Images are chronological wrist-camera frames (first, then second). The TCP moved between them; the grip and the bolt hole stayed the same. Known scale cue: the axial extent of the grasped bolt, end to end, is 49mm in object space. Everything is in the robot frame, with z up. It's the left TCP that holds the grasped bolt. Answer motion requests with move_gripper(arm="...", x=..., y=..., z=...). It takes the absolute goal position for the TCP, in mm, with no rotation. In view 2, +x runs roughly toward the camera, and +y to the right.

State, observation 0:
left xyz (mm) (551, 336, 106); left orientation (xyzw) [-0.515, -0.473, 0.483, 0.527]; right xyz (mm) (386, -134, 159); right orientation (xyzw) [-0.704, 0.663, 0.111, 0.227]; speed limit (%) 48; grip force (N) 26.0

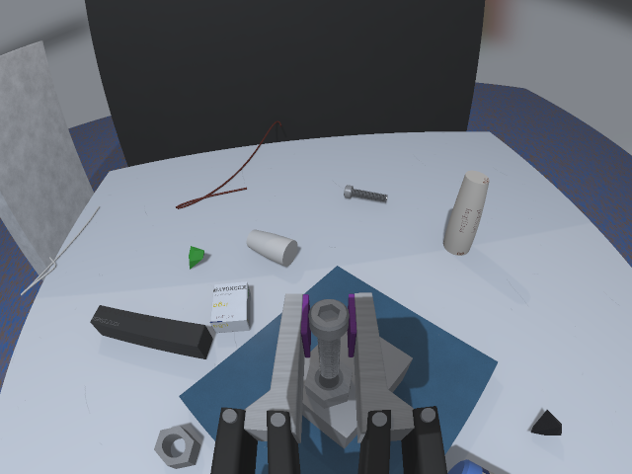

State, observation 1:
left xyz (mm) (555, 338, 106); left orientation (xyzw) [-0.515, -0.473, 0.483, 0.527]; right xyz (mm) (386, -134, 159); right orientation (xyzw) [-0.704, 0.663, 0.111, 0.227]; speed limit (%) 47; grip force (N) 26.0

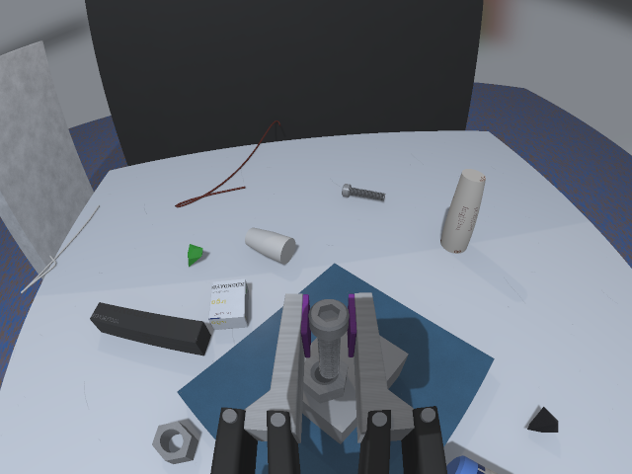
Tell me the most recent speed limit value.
47%

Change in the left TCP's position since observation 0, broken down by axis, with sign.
(4, 2, 0)

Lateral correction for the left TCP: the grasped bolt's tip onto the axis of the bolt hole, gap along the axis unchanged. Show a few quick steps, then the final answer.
Now at (555, 338, 106)
Move by (0, -2, 0)
x: 555 + 0 = 555
y: 338 - 2 = 336
z: 106 + 0 = 106
Final answer: move_gripper(arm="left", x=555, y=336, z=106)

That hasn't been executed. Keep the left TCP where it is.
move_gripper(arm="left", x=555, y=338, z=106)
